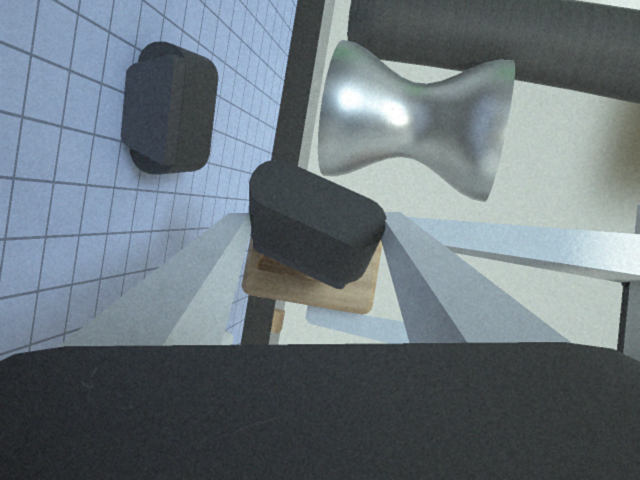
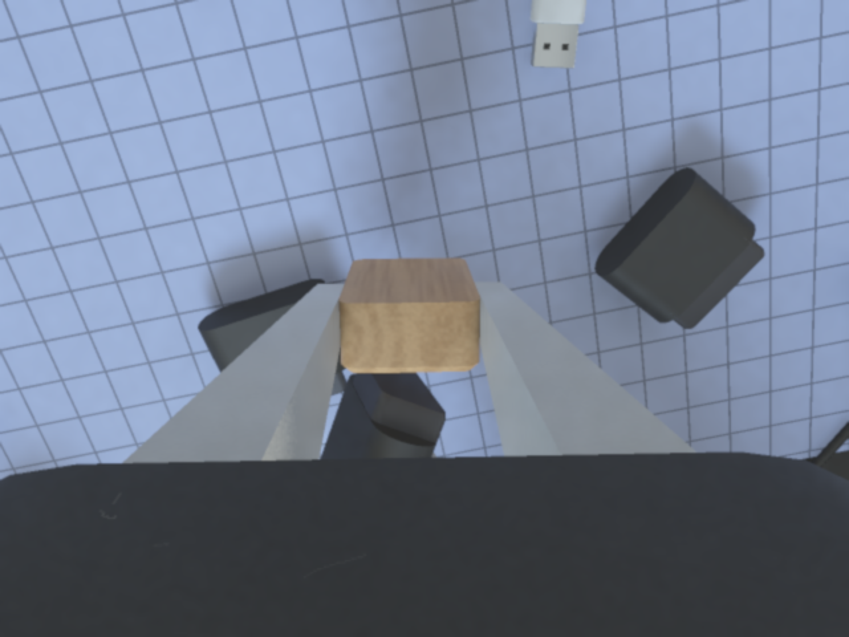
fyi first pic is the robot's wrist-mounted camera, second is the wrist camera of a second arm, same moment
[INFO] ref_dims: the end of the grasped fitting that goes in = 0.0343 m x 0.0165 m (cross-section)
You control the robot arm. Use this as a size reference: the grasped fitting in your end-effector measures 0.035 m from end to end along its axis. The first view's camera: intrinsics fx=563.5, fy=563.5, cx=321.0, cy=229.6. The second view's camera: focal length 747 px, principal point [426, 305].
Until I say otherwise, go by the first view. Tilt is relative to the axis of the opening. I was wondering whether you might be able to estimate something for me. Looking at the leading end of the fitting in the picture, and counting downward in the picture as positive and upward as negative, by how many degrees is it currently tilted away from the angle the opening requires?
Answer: +20°
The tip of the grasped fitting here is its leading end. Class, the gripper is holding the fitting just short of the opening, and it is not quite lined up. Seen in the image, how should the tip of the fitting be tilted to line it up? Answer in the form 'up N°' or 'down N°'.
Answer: up 20°
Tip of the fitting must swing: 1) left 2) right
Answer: 2
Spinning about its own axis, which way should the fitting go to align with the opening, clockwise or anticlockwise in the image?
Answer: It should go anticlockwise.
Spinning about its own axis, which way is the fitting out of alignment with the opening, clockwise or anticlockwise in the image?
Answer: It's out clockwise.
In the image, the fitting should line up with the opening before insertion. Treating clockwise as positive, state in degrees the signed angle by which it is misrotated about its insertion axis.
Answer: +16°
